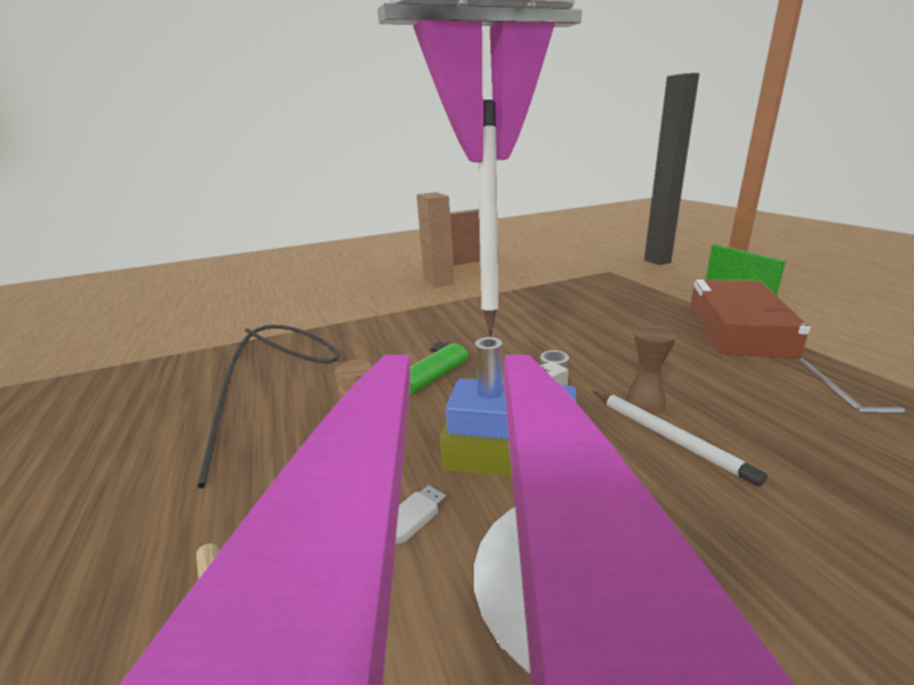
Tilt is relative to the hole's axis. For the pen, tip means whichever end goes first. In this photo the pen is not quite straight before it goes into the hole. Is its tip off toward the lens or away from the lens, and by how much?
Toward the lens, 8°

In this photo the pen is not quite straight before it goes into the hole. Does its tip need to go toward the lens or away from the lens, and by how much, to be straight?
Away from the lens, 8°

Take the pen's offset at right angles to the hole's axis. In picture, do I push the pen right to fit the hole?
No

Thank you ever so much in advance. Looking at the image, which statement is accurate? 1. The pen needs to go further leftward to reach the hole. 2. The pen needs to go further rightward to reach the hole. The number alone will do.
1

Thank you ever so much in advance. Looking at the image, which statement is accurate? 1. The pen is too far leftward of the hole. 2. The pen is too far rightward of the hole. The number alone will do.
2

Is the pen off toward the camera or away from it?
toward

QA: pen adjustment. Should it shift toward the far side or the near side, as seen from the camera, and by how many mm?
Far side, 2.7 mm
